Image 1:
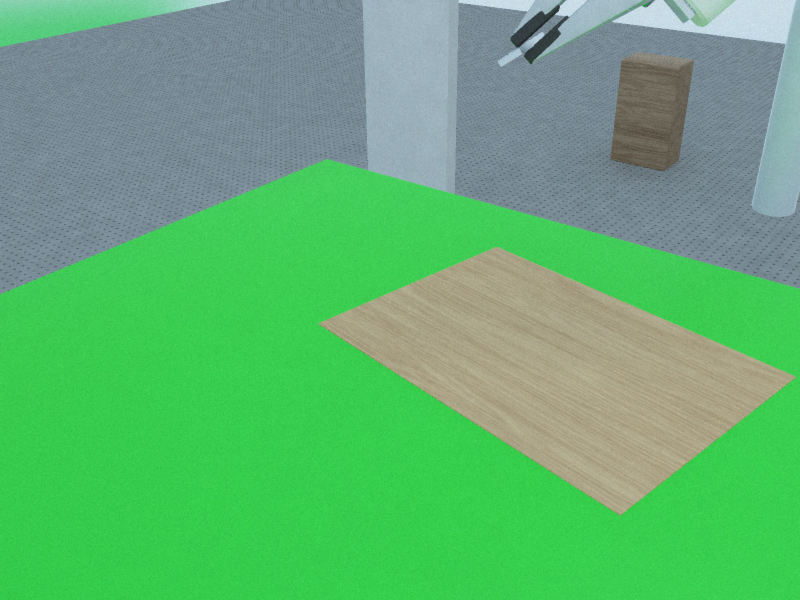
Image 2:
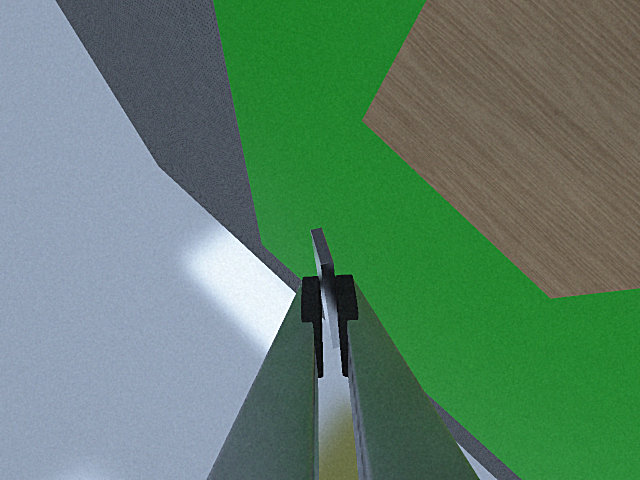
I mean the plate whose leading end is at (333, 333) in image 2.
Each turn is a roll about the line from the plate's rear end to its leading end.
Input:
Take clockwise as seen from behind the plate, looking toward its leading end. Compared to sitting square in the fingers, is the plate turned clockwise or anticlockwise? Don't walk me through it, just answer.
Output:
Anticlockwise
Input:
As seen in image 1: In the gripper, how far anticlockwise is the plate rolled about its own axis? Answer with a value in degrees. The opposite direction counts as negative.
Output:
-12
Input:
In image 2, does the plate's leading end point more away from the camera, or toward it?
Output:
Away
